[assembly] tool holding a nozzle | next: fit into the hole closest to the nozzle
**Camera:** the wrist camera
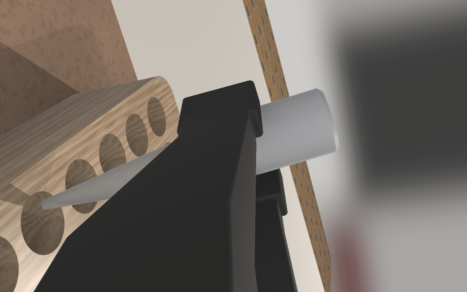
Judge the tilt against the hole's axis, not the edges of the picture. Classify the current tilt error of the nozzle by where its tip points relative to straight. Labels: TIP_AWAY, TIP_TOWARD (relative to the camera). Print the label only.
TIP_TOWARD
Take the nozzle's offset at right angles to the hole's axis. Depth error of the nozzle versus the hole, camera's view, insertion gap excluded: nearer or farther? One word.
nearer
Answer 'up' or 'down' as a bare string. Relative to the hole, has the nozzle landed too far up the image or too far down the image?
up
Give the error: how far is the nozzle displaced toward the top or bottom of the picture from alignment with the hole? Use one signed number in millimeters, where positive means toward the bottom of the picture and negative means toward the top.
-4 mm
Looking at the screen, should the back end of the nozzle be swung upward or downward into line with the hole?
downward
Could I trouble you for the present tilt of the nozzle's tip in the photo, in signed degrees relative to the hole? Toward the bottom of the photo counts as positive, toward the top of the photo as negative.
+9°
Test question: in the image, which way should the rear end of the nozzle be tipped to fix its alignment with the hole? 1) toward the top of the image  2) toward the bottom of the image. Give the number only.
2
